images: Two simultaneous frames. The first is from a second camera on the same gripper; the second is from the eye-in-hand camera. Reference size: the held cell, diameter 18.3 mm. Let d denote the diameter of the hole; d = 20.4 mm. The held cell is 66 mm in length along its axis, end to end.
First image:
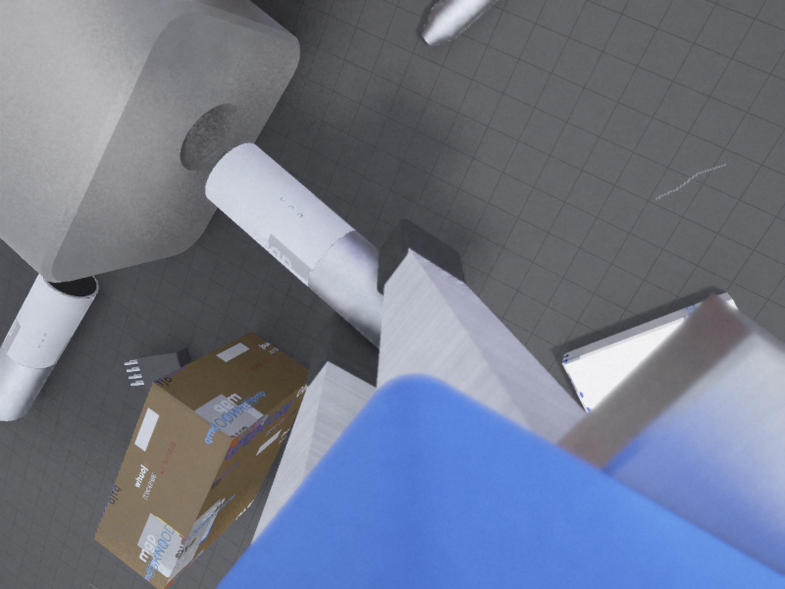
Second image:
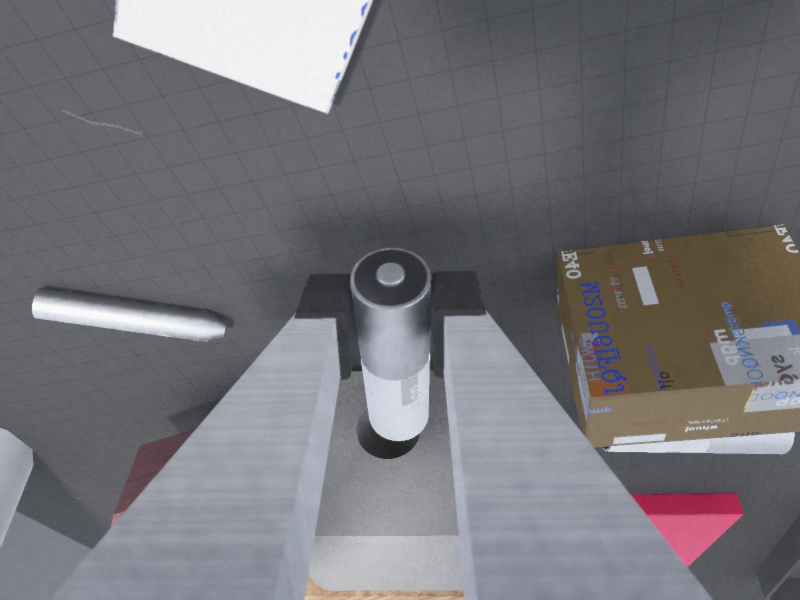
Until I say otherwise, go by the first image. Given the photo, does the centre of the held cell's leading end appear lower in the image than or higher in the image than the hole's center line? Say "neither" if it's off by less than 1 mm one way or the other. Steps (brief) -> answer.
Tip at [231, 171], hole at [211, 137]
Gap along the axis ≈ 9.3 mm
Pushed straight in, it lands at [205, 149]
Its miss has a component of 12.4 px down in the image
Scale that way ≈ 3.9 px/mm
Offset = 12.4 / 3.9 = 3.2 mm
Final answer: lower
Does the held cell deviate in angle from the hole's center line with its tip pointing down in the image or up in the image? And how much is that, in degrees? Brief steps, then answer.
Tip at [231, 171]
30 mm back along its center line: [317, 246]
If it were straight, that would be at [318, 245]
The difference has a component of 1.0 px down in the image
At about 4.0 px/mm, that's 1.0 / 4.0 = 0.2 mm
Its back end leans asin(0.2 / 30) = 0° that way
Final answer: 0°
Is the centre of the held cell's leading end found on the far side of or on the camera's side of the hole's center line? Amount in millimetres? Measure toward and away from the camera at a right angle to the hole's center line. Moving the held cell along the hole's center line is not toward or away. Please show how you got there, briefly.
The first image: tip at [231, 171], hole at [211, 137]
The second image: tip at [398, 413], hole at [388, 429]
Let g be the gap along the axis, d the offset away from the first image's camera, and s the offset downward in the first image
s ≈ 3.2 mm
In the first image it looks 8.9 mm out along the axis: 0.88 g + 0.48 d - 0.01 s = 8.9
In the second image it looks 4.2 mm out along the axis: 0.46 g + 0.78 d - 0.43 s = 4.2
Solving: g = 9.2 mm, d = 1.7 mm
Final answer: far side, 1.7 mm
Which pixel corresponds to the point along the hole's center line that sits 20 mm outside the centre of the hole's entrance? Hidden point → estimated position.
[268, 186]
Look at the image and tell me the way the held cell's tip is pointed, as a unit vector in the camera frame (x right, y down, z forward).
[-0.75, -0.65, 0.13]
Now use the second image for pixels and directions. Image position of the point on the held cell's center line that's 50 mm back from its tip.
[392, 316]
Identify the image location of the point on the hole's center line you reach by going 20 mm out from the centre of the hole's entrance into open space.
[385, 397]
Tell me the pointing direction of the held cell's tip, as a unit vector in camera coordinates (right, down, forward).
[0.03, 0.62, 0.79]
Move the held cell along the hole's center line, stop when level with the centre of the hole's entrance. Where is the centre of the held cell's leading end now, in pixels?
[399, 428]
